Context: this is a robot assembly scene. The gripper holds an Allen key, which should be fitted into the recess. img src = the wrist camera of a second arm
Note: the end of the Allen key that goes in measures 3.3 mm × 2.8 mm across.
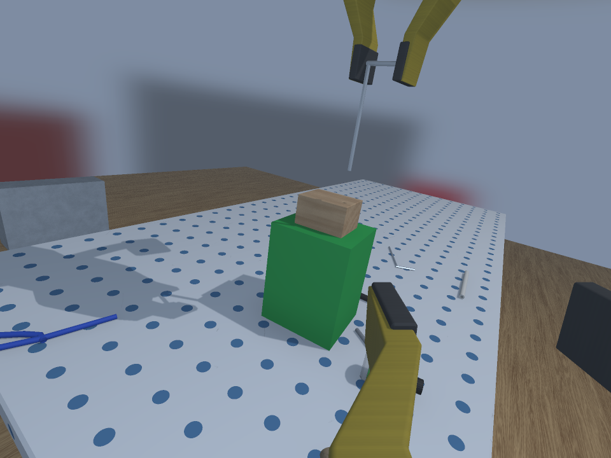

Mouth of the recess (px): [344, 202]
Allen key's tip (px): [349, 170]
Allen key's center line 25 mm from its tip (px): [354, 139]
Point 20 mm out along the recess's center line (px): [348, 180]
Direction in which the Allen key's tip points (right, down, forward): [-0.12, 0.91, 0.39]
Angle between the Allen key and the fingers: 3°
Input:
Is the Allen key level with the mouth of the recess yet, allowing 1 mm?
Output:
No
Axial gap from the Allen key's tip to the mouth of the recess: 29 mm
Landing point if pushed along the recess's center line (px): [342, 204]
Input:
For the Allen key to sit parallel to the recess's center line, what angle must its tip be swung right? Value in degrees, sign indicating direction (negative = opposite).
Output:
-1
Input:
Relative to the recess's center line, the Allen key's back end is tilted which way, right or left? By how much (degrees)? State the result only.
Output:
1° left
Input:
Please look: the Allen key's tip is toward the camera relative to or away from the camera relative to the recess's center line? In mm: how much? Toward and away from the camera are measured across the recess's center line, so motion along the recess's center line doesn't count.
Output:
Can't tell exactly from this view: somewhere between 15 mm toward and 1 mm away. A closer look or another angle would help.
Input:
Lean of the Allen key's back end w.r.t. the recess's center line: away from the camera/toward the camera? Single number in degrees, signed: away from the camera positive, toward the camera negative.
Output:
-3
